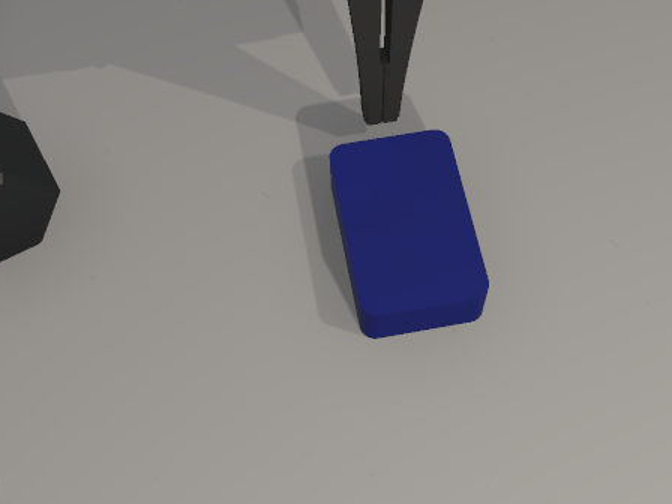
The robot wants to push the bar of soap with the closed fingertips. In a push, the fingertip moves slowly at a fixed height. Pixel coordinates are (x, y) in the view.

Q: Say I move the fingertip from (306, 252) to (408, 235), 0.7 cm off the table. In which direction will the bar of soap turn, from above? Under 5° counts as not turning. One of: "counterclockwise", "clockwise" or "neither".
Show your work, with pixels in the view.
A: In the view, it goes mostly right.
The center of mass is at (405, 231). Projected to the push's height, it's at (405, 237).
The push's line passes through the center of mass.
Pushing right, through the center of mass, slides it with almost no turn.
Answer: neither
